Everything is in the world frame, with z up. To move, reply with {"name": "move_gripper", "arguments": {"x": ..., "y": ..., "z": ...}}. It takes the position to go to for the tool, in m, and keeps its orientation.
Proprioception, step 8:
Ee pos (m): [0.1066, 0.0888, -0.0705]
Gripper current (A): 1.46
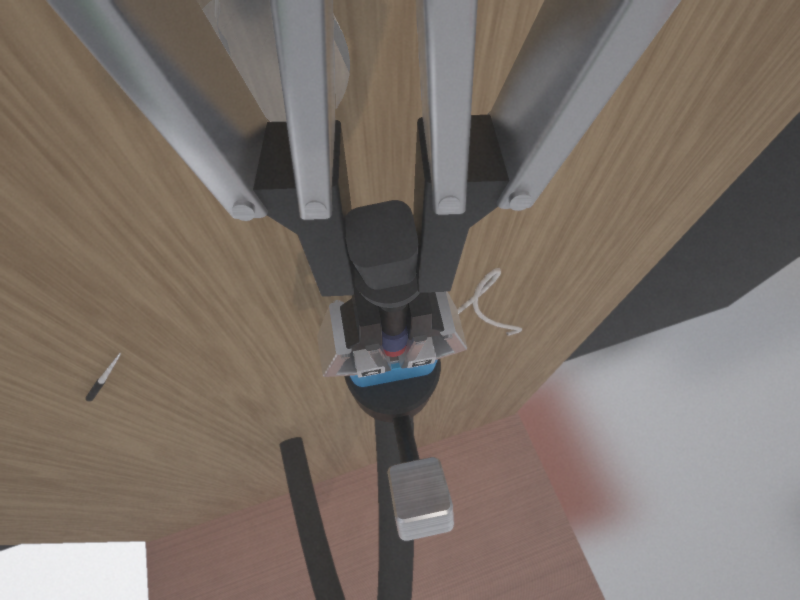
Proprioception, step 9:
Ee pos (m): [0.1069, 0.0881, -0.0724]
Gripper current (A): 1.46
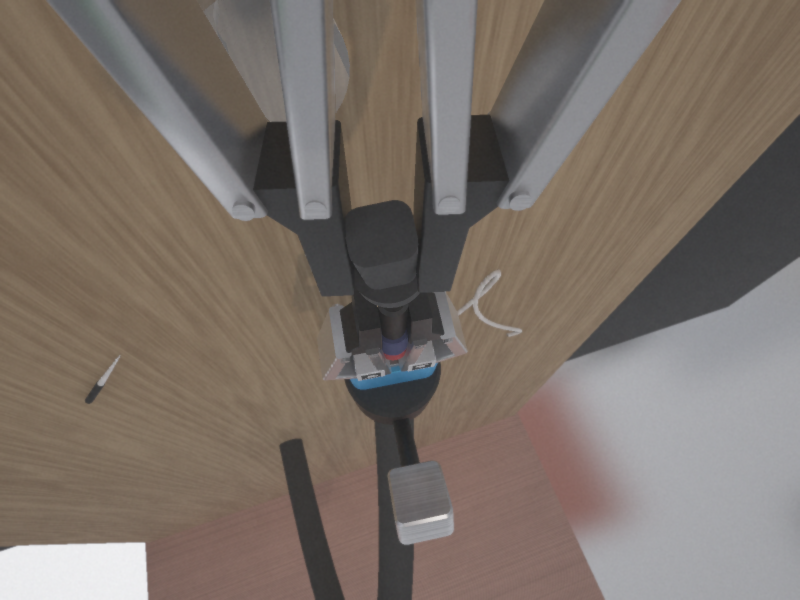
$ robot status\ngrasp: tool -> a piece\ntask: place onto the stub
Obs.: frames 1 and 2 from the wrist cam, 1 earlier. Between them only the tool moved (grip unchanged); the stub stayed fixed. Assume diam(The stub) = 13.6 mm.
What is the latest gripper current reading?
1.46 A

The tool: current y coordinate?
0.0881 m

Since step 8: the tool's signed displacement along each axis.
[0.0003, -0.0007, -0.0019]
